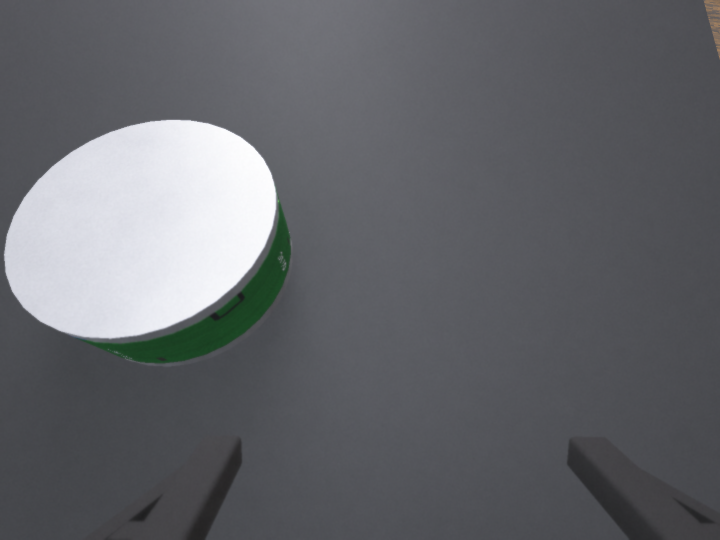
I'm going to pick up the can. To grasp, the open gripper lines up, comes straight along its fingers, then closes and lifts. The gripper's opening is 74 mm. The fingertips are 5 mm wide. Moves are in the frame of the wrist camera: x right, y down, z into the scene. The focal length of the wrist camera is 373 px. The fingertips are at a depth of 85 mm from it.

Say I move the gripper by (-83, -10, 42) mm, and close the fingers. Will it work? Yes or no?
No

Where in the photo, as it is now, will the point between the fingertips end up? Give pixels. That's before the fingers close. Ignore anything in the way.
(146, 361)

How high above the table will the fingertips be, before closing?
8 mm
